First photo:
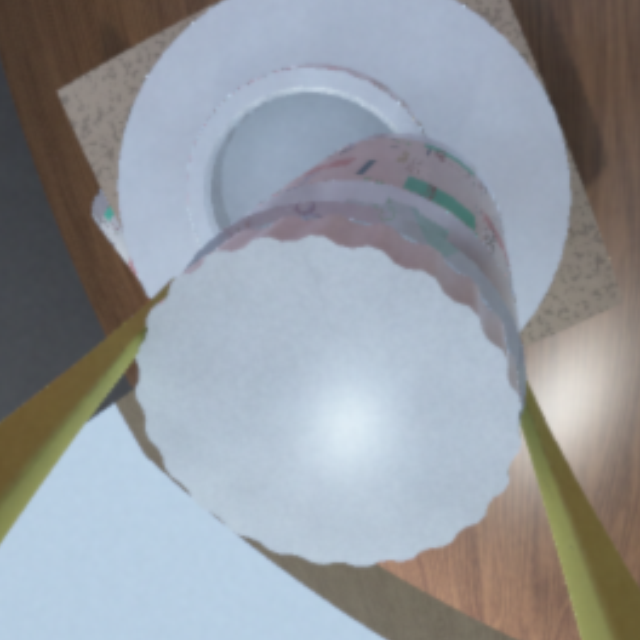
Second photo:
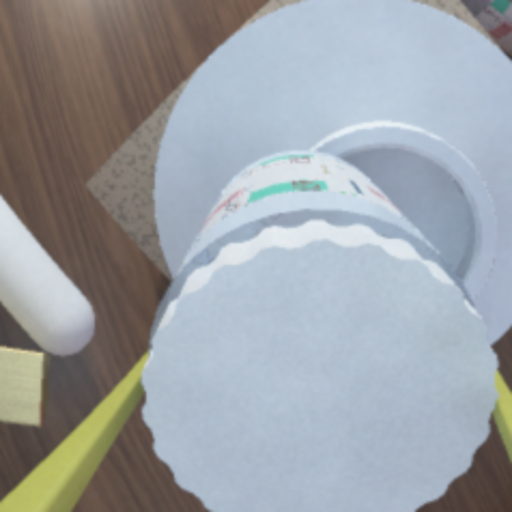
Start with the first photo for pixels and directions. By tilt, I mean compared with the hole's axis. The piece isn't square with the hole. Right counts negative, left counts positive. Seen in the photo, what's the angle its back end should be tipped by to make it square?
-7.3°
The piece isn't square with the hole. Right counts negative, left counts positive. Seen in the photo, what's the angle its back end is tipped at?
7.3°
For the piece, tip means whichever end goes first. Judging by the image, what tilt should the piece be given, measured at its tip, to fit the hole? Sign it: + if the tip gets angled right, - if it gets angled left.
-7.3°
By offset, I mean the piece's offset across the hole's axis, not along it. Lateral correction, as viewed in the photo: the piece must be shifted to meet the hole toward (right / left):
Left
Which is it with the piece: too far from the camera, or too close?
Too far from the camera, 4.0 mm.
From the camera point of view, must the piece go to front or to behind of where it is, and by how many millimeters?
To front, 4.0 mm
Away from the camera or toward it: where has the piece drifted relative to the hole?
Away from it
